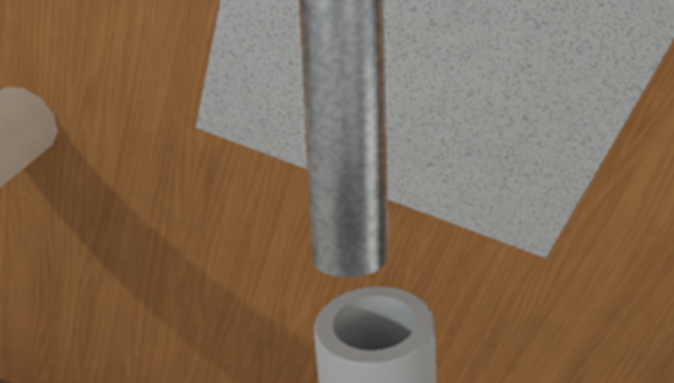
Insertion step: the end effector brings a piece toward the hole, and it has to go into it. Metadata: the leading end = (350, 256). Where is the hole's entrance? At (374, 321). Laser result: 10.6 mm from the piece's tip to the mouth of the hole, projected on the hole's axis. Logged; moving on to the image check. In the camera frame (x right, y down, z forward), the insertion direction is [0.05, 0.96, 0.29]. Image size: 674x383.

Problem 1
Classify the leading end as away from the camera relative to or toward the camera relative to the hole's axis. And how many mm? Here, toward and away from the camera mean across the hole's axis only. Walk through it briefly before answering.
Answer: Leading end at (350, 256), hole at (374, 321)
Gap along the axis ≈ 10.6 mm
Pushed straight in, it lands at (354, 305)
Its miss has a component of 17.4 px away from the camera
Scale that way ≈ 3.46 px/mm
Offset = 17.4 / 3.46 = 5.0 mm
Answer: away, 5.0 mm
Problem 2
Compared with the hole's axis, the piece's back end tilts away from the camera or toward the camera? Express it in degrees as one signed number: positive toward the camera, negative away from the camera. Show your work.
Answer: If it were straight, the piece would be seen about 58° from end-on
It's seen about 61° from end-on
Its back end leans 61 - 58 = 3° away from the camera, so its leading end points toward the camera
Answer: -3
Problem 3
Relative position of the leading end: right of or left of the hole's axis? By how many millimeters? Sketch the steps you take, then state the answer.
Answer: Leading end at (350, 256), hole at (374, 321)
Gap along the axis ≈ 10.6 mm
Pushed straight in, it lands at (354, 305)
Its miss has a component of 18.9 px left
Scale that way ≈ 5.44 px/mm
Offset = 18.9 / 5.44 = 3.5 mm
Answer: left, 3.5 mm
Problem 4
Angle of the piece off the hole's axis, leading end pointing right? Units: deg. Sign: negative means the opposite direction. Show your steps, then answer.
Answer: Leading end at (350, 256)
30 mm back along its center line: (344, 97)
If it were straight, that would be at (339, 100)
The difference has a component of 5.6 px right
At about 5.88 px/mm, that's 5.6 / 5.88 = 1.0 mm
Its back end leans asin(1.0 / 30) = 2° that way, so its leading end points left
Answer: -2
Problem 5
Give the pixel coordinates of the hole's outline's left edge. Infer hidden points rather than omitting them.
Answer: (332, 325)
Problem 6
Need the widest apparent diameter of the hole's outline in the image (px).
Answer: 83 px
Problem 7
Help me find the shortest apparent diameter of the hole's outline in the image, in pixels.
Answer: 54 px
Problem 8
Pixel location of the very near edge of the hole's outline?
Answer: (376, 350)
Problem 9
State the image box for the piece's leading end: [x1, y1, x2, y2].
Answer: [311, 237, 388, 277]
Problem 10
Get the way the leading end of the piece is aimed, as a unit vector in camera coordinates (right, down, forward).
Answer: [0.02, 0.97, 0.24]
